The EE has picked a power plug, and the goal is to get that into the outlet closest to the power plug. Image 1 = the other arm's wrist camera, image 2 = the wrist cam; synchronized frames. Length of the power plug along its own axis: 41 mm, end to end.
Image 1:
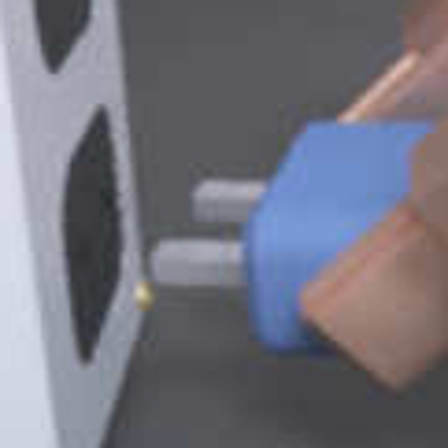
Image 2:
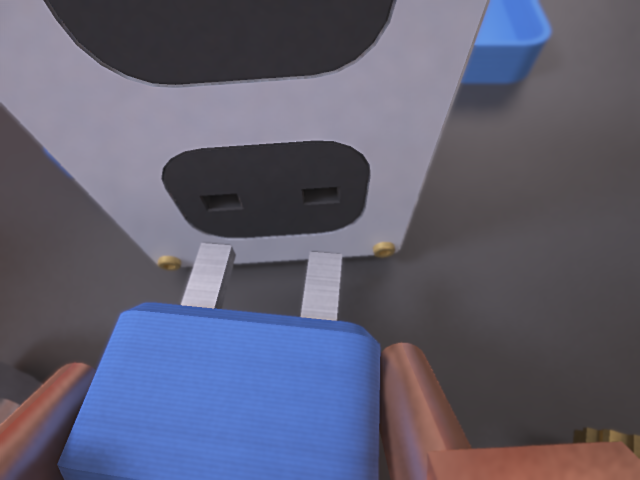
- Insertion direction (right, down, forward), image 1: [-0.97, 0.02, 0.23]
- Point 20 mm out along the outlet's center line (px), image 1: [222, 229]
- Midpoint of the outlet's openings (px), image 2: [271, 199]
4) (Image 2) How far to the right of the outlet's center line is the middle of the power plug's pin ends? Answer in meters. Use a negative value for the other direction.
0.0002
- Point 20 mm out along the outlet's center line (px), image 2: [270, 284]
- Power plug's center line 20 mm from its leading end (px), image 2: [251, 352]
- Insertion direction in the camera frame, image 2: [-0.05, -0.86, 0.52]
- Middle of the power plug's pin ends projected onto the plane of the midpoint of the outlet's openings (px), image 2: [272, 199]
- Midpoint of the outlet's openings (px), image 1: [95, 231]
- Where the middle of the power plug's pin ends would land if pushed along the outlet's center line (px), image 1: [96, 231]
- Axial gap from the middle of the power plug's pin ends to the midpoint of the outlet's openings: 0.0129 m
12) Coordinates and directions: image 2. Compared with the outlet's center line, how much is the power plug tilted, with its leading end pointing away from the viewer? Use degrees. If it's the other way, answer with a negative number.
1
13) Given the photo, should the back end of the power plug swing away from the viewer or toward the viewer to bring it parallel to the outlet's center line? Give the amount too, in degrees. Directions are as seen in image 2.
1 degree away
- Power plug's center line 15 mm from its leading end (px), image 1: [271, 232]
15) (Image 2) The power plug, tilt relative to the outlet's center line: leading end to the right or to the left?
Right
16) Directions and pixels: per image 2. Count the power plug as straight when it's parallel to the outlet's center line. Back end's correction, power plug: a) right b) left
a
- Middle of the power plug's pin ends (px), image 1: [176, 230]
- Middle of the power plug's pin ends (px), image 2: [272, 251]
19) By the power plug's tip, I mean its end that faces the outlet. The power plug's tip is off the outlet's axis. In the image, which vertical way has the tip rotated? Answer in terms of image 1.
Up
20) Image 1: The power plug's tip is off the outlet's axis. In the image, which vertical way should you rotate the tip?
Down
